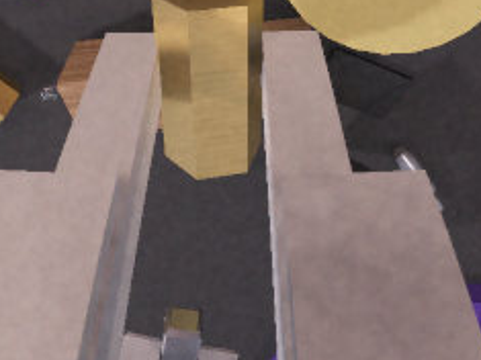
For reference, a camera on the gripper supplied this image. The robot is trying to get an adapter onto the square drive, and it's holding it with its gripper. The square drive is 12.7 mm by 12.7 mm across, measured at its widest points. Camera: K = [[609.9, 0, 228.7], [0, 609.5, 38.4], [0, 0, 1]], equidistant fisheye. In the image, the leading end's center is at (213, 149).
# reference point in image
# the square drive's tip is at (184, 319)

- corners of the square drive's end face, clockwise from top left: (170, 305), (201, 309), (200, 334), (167, 330)
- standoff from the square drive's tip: 70 mm

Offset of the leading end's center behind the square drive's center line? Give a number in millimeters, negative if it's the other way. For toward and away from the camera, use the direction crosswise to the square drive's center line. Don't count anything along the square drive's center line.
+5
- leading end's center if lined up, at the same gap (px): (214, 162)
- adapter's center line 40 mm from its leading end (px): (208, 12)

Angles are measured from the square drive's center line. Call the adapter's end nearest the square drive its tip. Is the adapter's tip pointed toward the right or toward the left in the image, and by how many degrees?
Toward the right, 10°

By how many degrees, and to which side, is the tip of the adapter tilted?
10° to the right
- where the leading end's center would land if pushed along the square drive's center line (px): (185, 307)
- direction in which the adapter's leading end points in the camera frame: [0.01, 0.88, 0.48]

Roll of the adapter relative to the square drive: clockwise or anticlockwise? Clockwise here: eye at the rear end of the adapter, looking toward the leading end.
anticlockwise

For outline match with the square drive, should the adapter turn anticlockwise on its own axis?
no
